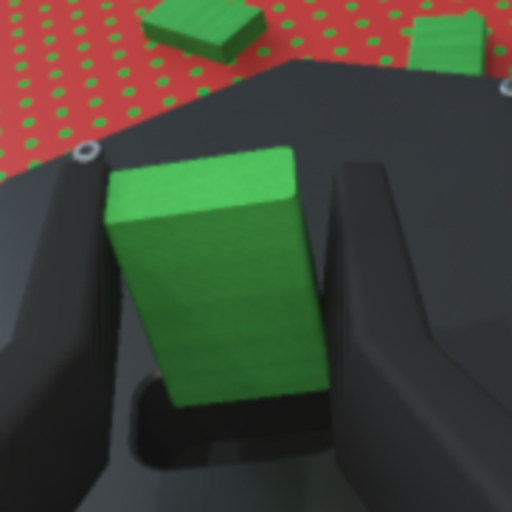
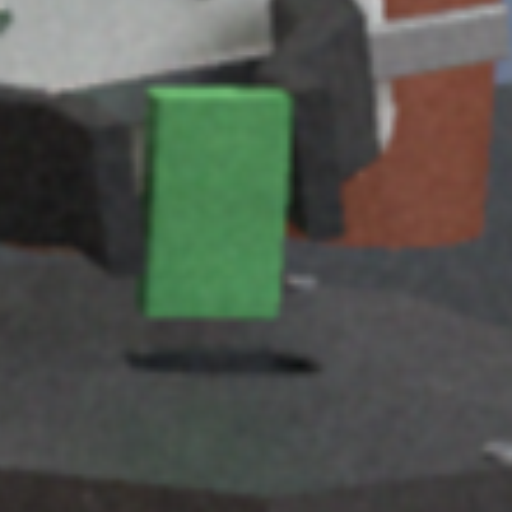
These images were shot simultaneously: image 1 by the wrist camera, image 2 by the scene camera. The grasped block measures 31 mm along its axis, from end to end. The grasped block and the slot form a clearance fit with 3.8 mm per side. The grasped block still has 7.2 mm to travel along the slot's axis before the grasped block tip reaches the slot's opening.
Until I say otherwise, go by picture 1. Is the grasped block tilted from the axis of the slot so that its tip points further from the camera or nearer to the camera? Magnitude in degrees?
0 degrees

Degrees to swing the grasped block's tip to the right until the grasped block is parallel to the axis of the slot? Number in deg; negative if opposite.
0

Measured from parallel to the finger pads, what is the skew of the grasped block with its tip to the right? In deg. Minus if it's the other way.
11
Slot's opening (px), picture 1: (239,408)
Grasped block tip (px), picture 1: (251,372)
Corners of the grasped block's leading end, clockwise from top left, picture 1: (173,357), (329,337), (334,388), (171,407)
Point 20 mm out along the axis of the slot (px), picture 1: (207,307)
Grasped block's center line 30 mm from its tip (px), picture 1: (200,195)
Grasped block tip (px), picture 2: (205,311)
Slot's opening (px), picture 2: (221,360)
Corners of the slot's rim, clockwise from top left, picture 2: (117,347), (299,349), (326,373), (139,371)
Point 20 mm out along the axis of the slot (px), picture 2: (230,223)
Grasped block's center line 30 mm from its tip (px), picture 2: (218,103)
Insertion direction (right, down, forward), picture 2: [-0.04, 0.96, 0.28]
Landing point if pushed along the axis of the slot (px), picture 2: (201,360)
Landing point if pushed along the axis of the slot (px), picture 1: (261,406)
